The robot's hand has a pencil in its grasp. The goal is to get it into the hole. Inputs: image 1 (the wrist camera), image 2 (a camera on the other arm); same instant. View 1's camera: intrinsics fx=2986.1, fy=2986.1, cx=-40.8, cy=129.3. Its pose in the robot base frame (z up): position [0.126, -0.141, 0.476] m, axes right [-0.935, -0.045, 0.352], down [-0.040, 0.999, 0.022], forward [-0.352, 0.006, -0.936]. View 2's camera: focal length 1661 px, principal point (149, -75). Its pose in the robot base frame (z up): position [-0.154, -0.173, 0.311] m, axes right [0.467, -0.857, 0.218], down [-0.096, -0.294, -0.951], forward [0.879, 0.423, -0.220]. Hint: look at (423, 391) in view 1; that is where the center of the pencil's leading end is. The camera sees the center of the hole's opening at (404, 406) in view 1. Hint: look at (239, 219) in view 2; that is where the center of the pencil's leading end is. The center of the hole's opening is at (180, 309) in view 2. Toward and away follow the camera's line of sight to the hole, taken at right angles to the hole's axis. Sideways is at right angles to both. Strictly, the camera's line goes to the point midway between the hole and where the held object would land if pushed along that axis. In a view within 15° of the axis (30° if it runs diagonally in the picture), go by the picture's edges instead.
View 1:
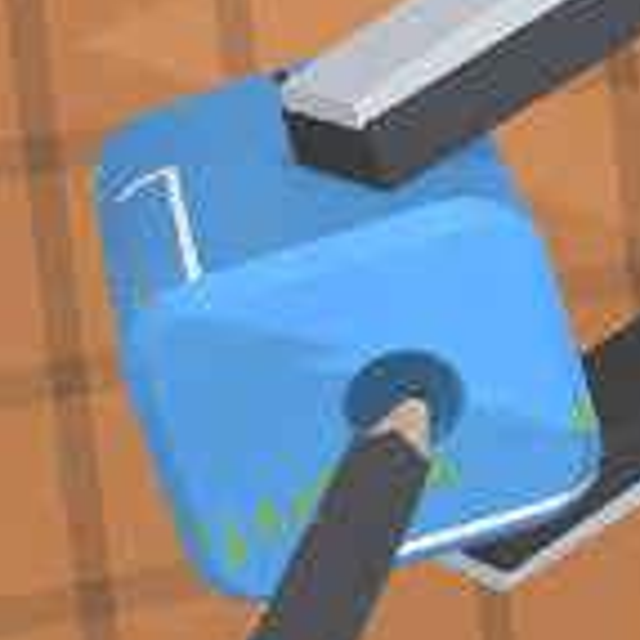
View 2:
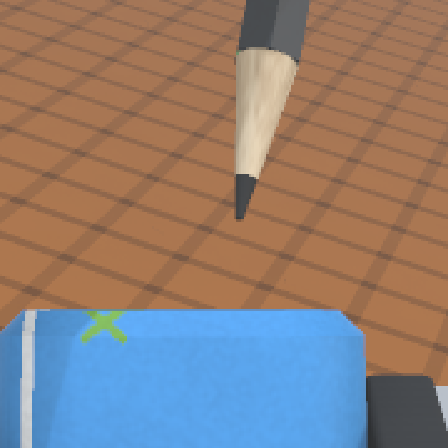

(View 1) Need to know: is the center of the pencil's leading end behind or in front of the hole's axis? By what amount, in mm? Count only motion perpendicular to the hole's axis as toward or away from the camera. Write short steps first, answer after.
View 1: leading end at (423, 391), hole at (404, 406)
View 2: leading end at (239, 219), hole at (180, 309)
Let g be the gap along the axis, d the offset away from view 1's camera, and s the offset to the right in view 1
s ≈ 2.0 mm
In view 1 it looks -0.7 mm out along the axis: 0.49 g + 0.87 d - 0.01 s = -0.7
In view 2 it looks 9.0 mm out along the axis: 1.0 g - 0.01 s = 9.0
Solving: g = 9.0 mm, d = -5.9 mm
Answer: 5.9 mm in front

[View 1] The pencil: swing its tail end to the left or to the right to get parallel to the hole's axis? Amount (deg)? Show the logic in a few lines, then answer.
Leading end at (423, 391)
30 mm back along its center line: (357, 531)
If it were straight, that would be at (487, 571)
The difference has a component of 109.8 px to the left
At about 12.9 px/mm, that's 109.8 / 12.9 = 8.5 mm
Its tail end leans asin(8.5 / 30) = 16° that way, so its leading end points to the right
Answer: 16° right

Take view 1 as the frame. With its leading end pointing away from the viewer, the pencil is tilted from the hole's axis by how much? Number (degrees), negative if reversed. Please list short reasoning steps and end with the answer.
Leading end at (423, 391)
30 mm back along its center line: (357, 531)
If it were straight, that would be at (487, 571)
The difference has a component of 66.0 px toward the viewer
At about 11.03 px/mm, that's 66.0 / 11.03 = 6.0 mm
Its tail end leans asin(6.0 / 30) = 12° that way, so its leading end points away from the viewer
Answer: 12
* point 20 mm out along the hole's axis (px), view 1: (442, 518)
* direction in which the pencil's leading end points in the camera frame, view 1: [0.31, -0.28, 0.91]
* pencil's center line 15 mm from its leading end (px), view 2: (262, 86)
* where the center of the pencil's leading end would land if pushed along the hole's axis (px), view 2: (240, 310)
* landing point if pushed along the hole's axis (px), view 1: (406, 344)
